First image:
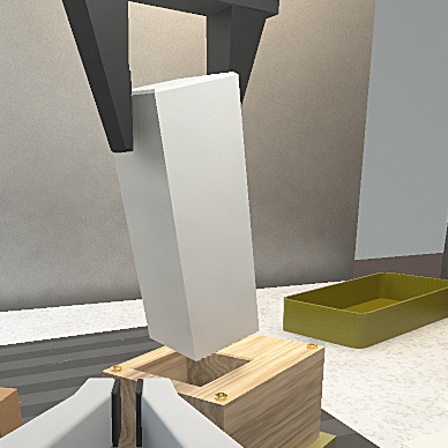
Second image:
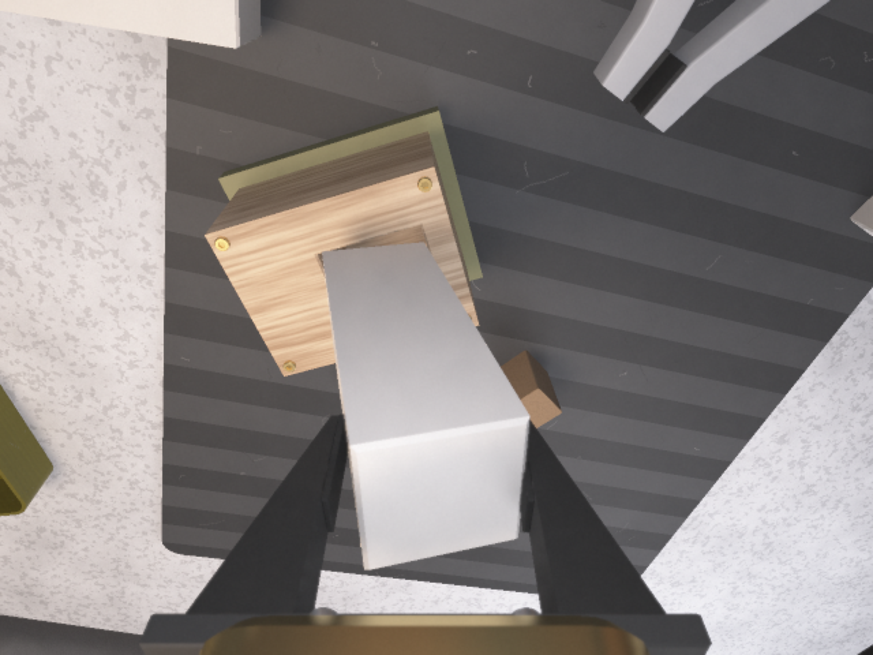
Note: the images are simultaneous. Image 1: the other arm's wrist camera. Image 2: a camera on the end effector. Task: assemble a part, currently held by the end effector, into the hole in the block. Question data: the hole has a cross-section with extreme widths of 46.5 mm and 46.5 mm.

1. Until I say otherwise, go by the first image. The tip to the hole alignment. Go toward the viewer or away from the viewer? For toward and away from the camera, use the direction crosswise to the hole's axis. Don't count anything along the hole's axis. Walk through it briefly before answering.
The first image: tip at (203, 336), hole at (192, 363)
The second image: tip at (376, 291), hole at (385, 286)
Let g be the gap along the axis, d the offset away from the first image's camera, and s the offset to the right in the first image
s ≈ 6.3 mm
In the first image it looks 14.1 mm out along the axis: 0.94 g + 0.33 d = 14.1
In the second image it looks 2.4 mm out along the axis: 0.48 g + 0.75 d - 0.45 s = 2.4
Solving: g = 16.2 mm, d = -3.4 mm
So: away
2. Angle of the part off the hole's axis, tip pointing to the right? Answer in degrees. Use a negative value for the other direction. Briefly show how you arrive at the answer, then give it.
Tip at (203, 336)
50 mm back along its center line: (190, 241)
If it were straight, that would be at (201, 237)
The difference has a component of 11.2 px to the left
At about 2.09 px/mm, that's 11.2 / 2.09 = 5.4 mm
Its rear end leans asin(5.4 / 50) = 6° that way, so its tip points to the right
So: 6
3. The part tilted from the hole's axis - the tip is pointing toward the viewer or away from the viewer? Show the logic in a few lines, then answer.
If it were straight, the part would be seen about 73° from end-on
It's seen about 64° from end-on
Its rear end leans 73 - 64 = 9° toward the viewer, so its tip points away from the viewer
So: away
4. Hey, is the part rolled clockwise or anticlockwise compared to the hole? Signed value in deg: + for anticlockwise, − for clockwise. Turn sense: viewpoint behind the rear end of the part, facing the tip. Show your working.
Across its tip, its midline runs from (173, 350) to (231, 323)
Matched to the hole, that would run from (180, 352) to (224, 321)
So it's rolled about 16° clockwise
So: -16
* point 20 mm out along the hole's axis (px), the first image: (191, 327)
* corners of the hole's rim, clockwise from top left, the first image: (131, 368), (185, 345), (252, 359), (200, 386)
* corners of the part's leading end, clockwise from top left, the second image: (325, 253), (420, 244), (422, 326), (335, 337)
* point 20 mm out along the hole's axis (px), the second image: (384, 309)
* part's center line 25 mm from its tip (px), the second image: (385, 319)
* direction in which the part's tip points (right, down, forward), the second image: [-0.23, -0.48, 0.85]
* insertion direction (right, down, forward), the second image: [-0.05, -0.55, 0.83]
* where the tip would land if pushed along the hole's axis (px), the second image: (378, 273)
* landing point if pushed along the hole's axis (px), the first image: (204, 365)
